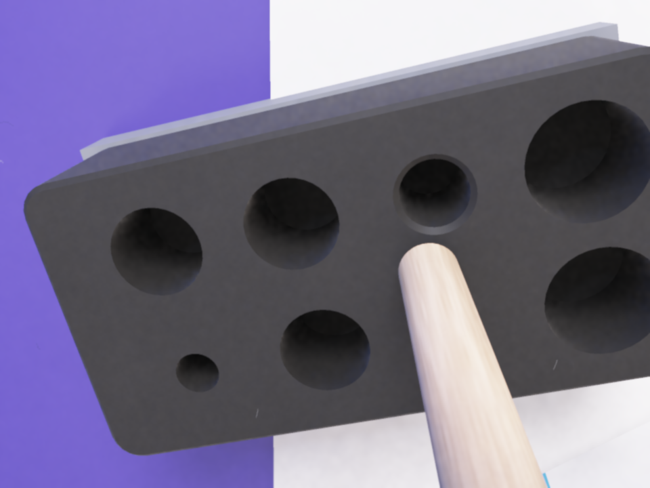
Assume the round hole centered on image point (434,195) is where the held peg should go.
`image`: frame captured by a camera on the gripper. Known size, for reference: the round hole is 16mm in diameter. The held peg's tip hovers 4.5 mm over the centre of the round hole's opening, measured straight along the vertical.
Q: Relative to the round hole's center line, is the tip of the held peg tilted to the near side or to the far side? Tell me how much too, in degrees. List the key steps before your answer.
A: Tip at (428, 271)
50 mm back along its center line: (467, 405)
If it were straight, that would be at (448, 392)
The difference has a component of 16.9 px to the far side
At about 5.5 px/mm, that's 16.9 / 5.5 = 3.1 mm
Its tail end leans asin(3.1 / 50) = 4° that way, so its tip points to the near side
So: Near side, 4 degrees
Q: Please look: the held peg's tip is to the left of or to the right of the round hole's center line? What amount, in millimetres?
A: Left, 4.8 mm
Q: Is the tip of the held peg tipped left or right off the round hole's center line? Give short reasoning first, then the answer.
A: Tip at (428, 271)
50 mm back along its center line: (467, 405)
If it were straight, that would be at (448, 392)
The difference has a component of 15.9 px right
At about 6.43 px/mm, that's 15.9 / 6.43 = 2.5 mm
Its tail end leans asin(2.5 / 50) = 3° that way, so its tip points left
So: Left
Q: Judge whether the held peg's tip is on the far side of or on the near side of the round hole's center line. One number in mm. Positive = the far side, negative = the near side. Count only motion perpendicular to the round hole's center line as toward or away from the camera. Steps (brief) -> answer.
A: Tip at (428, 271), round hole at (434, 195)
Gap along the axis ≈ 4.5 mm
Pushed straight in, it lands at (427, 263)
Its miss has a component of 65.5 px to the far side
Scale that way ≈ 4.15 px/mm
Offset = 65.5 / 4.15 = 15.8 mm
So: 15.8
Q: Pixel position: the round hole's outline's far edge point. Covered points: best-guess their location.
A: (441, 228)
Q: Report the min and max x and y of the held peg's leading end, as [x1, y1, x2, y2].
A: [398, 243, 458, 297]
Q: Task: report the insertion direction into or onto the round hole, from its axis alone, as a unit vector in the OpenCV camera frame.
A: [0.08, -0.34, 0.94]
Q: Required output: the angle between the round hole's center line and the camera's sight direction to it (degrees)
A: 16 degrees
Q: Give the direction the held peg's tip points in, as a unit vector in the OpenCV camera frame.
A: [0.02, -0.39, 0.92]
